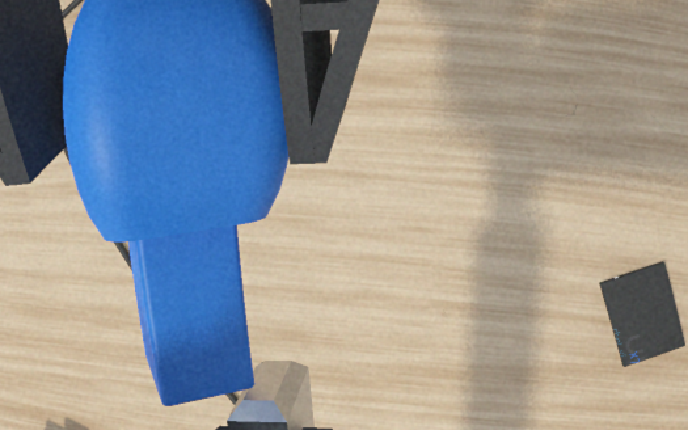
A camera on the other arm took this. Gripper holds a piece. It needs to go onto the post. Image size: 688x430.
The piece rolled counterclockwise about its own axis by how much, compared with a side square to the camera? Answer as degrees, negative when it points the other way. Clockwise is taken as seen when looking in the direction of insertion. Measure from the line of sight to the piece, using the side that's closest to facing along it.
7
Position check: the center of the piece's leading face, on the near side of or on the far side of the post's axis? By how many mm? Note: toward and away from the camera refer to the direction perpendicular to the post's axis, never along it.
Far side, 3.7 mm
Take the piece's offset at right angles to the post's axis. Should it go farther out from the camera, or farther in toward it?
Farther in toward the camera, 3.7 mm.
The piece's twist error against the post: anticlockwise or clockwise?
The twist error is anticlockwise.
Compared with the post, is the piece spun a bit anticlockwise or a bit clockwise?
anticlockwise
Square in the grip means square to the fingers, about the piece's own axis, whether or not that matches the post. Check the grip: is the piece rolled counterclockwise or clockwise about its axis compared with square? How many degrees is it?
Counterclockwise, 30°
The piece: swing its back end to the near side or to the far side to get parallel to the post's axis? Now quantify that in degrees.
Near side, 3°
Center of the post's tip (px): [268, 379]
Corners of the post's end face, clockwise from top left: [264, 360], [291, 360], [273, 400], [242, 400]
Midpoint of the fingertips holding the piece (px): [172, 141]
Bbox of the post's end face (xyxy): [242, 360, 291, 400]
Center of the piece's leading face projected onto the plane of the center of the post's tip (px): [197, 377]
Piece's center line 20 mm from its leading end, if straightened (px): [176, 230]
